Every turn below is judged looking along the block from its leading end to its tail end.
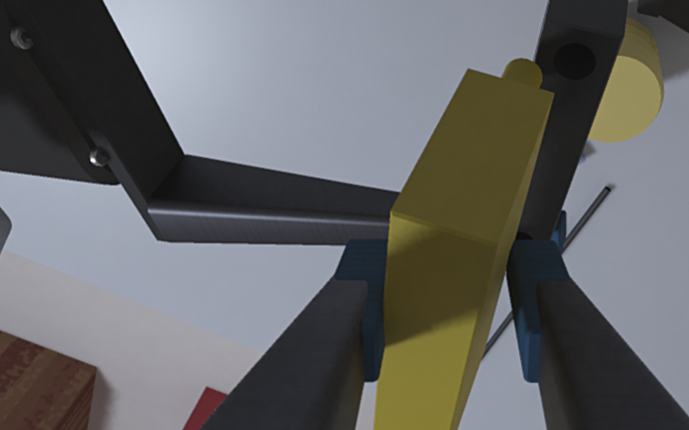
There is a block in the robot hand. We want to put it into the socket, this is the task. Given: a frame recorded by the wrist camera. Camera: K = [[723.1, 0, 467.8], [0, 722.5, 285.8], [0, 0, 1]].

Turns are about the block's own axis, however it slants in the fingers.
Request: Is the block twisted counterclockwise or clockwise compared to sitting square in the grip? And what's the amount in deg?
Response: 7.1 degrees counterclockwise
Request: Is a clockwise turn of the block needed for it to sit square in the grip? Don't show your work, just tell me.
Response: Yes
